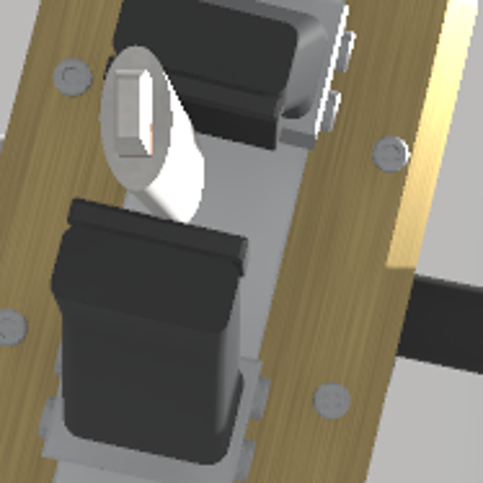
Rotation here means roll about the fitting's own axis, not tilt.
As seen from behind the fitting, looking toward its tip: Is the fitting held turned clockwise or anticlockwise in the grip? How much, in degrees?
14° clockwise

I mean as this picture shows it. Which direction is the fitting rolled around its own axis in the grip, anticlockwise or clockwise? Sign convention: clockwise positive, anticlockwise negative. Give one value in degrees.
-14

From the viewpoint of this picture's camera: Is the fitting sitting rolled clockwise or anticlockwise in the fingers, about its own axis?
anticlockwise
